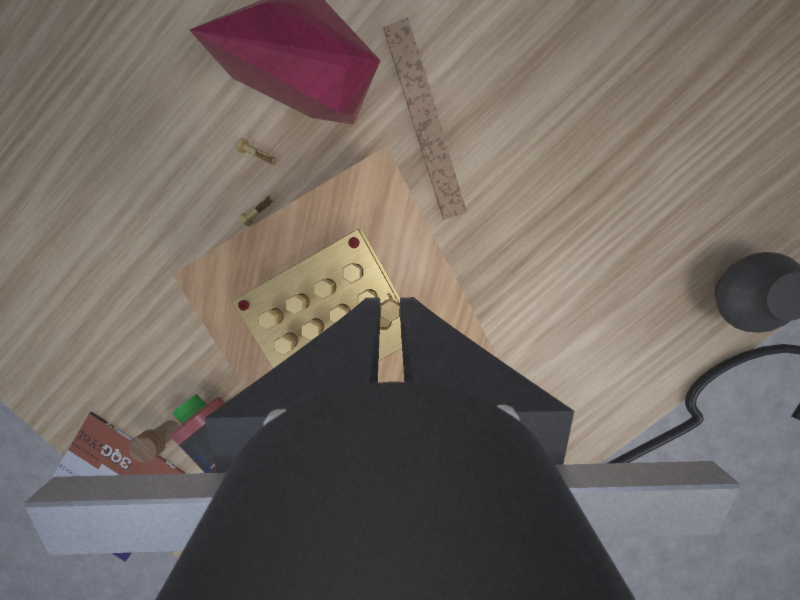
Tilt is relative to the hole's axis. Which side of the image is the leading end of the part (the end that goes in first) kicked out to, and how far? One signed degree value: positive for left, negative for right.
4°
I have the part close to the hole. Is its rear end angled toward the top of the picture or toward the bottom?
Bottom
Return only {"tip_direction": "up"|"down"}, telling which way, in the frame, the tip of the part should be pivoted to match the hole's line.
{"tip_direction": "down"}
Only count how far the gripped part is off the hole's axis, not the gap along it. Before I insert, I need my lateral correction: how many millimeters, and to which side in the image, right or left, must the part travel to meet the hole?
3.8 mm, left
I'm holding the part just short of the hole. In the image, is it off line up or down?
up
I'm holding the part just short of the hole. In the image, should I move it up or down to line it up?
down
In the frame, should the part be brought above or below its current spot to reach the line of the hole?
Below
